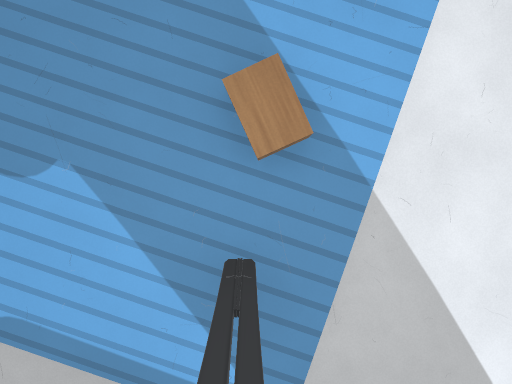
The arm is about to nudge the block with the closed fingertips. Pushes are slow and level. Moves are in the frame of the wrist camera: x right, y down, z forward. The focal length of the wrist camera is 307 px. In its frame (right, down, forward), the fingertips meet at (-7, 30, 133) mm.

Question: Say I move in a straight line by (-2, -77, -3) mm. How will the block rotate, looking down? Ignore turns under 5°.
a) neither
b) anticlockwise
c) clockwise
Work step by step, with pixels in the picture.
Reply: The push goes from (240, 262) to (235, 80).
In the picture, it goes mostly up.
The center of mass is at (267, 110).
The push's line passes left of the center of mass.
Pushing up, left of the center of mass, turns it clockwise.
Answer: c

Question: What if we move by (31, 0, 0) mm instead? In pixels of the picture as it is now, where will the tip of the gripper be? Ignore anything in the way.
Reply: (311, 262)

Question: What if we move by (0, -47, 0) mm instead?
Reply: (240, 154)

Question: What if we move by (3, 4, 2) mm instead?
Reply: (246, 269)

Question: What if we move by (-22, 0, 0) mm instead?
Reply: (190, 262)
